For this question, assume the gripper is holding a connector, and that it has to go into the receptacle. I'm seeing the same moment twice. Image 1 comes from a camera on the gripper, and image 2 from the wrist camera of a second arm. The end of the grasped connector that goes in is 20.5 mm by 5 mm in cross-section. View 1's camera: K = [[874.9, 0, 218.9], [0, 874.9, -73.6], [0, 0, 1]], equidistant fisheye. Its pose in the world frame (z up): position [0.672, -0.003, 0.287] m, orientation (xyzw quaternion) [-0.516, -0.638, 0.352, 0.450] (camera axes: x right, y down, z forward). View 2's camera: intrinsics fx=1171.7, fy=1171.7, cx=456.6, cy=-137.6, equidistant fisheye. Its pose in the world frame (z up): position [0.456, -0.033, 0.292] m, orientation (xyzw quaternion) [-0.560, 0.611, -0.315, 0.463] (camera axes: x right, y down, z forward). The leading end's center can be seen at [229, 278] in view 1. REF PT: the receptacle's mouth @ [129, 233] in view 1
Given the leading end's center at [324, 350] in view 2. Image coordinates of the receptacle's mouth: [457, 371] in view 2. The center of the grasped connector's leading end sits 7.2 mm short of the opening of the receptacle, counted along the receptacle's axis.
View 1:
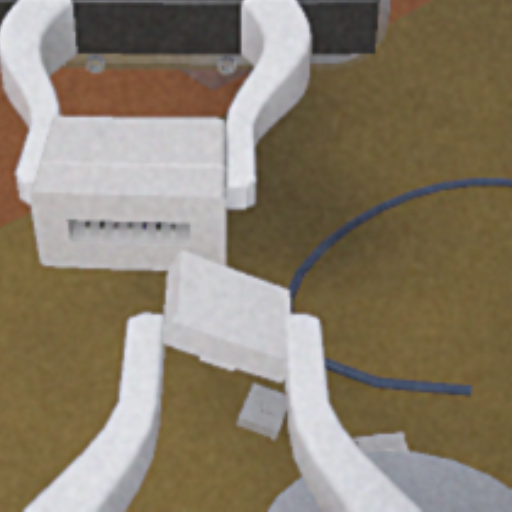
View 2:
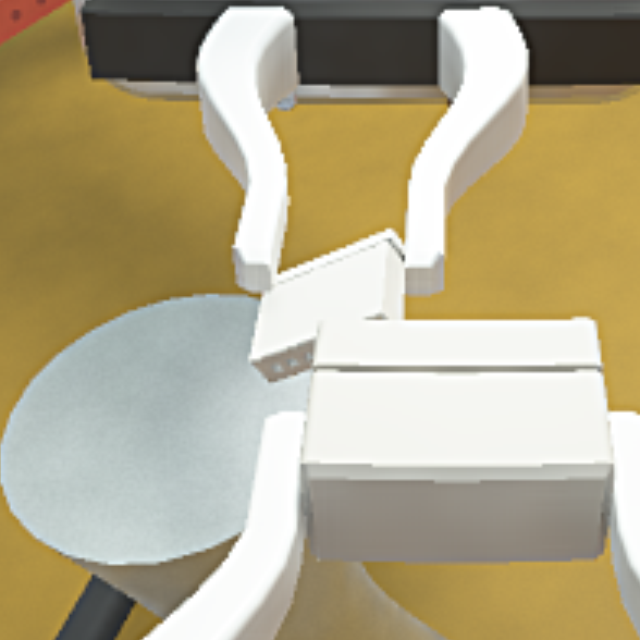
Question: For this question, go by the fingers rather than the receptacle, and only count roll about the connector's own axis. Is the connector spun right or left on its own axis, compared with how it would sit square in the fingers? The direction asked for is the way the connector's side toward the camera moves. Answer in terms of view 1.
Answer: Right
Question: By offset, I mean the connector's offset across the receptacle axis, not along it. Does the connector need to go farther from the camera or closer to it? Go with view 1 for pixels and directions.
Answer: Closer to the camera, by 2 mm.
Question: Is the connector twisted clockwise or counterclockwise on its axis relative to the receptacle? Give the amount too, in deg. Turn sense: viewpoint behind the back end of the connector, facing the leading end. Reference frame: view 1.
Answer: 28.6° clockwise
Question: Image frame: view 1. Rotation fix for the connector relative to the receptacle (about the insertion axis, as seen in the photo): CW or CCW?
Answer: CCW
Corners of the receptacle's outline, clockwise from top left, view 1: [67, 219], [189, 222], [190, 246], [70, 243]
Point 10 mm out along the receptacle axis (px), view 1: [123, 273]
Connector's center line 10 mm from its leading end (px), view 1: [229, 321]
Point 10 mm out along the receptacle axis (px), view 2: [457, 318]
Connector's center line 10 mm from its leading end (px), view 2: [330, 300]
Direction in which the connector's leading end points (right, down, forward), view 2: [0.00, 0.35, -0.93]
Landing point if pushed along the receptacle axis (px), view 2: [319, 389]
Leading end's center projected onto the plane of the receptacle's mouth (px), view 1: [229, 250]
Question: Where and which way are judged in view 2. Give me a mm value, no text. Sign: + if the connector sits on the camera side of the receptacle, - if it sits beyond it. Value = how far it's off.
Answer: -5
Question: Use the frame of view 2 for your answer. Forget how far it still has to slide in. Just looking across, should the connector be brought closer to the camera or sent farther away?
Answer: closer
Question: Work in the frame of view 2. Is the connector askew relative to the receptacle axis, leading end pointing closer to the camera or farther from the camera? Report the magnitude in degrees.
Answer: 0.0°
